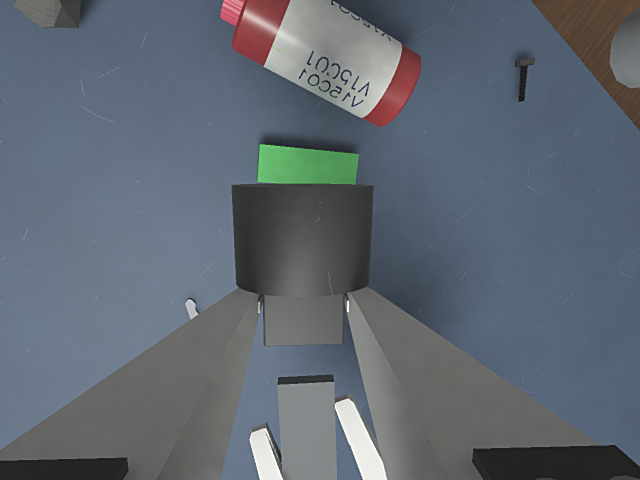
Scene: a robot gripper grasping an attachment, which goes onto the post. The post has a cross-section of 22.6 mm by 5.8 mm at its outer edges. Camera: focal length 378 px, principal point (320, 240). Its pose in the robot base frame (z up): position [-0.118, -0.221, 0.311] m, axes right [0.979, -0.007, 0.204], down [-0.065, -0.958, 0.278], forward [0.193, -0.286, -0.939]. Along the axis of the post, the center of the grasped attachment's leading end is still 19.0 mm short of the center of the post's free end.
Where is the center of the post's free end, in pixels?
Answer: (305, 379)
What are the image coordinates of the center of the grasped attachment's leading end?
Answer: (303, 337)
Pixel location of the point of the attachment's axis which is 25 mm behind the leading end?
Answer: (303, 275)
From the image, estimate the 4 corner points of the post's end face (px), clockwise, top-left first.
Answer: (278, 377), (333, 374), (334, 381), (277, 384)
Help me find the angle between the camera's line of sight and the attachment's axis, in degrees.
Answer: 65
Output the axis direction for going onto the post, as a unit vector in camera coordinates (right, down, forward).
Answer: [0.03, 0.99, 0.16]
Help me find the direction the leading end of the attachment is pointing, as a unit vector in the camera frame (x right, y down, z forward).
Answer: [-0.01, 0.98, 0.18]
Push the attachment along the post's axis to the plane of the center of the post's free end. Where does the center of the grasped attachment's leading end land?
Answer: (305, 382)
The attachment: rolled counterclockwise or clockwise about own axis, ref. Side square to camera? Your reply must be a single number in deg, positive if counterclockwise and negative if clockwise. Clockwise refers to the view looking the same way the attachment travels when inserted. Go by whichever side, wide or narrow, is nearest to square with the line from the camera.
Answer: 2
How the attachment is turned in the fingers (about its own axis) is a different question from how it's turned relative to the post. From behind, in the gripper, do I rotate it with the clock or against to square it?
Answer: with
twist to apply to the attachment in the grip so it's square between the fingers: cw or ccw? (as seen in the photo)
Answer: cw
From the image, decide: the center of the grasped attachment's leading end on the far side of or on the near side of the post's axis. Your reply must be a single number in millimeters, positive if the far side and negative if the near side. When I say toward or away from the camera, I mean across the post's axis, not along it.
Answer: -2.6
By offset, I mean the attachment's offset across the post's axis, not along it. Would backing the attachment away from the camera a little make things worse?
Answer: No
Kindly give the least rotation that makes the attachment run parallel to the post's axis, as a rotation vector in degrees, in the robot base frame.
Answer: [-2, 0, 2]
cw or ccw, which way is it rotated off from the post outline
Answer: ccw
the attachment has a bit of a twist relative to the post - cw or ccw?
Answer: ccw
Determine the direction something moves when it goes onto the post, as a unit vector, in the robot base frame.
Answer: [0.00, -0.99, 0.13]
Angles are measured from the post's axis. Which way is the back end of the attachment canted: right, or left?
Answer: It's canted right.
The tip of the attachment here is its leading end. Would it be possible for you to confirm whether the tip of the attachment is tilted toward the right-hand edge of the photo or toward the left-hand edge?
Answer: It is tilted toward the left-hand edge.
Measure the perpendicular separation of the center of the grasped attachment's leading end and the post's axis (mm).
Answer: 2.6
